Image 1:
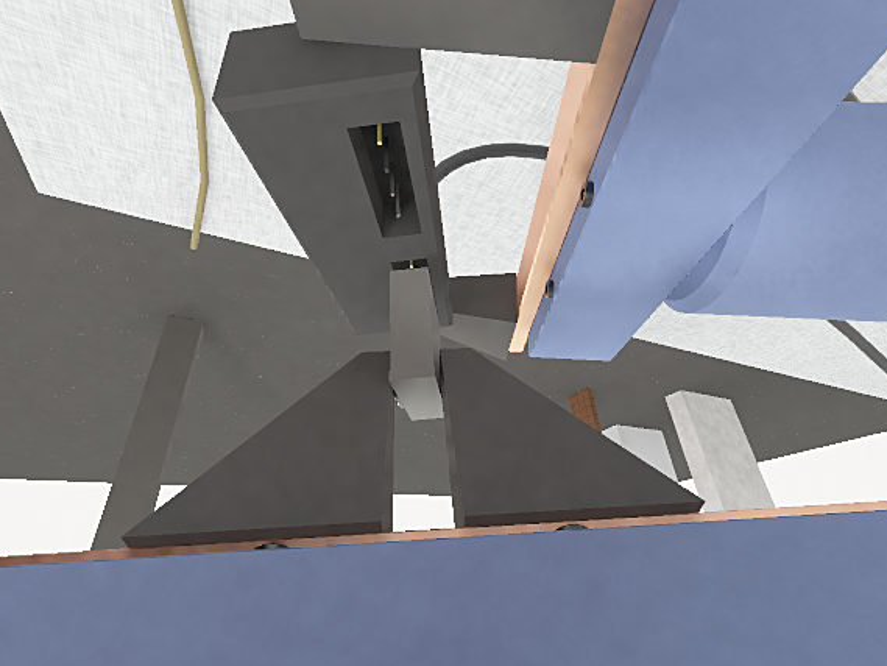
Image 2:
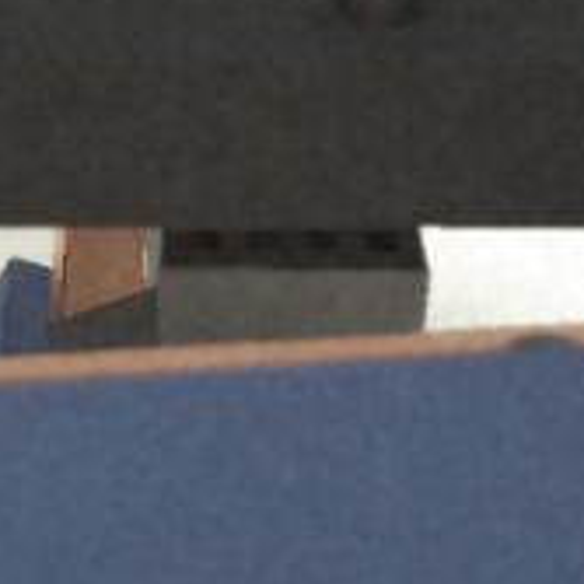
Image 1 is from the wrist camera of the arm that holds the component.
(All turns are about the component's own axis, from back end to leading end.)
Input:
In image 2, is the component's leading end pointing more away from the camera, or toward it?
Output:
Toward

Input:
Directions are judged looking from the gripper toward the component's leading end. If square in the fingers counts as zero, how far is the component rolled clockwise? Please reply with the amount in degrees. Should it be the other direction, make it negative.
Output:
-7
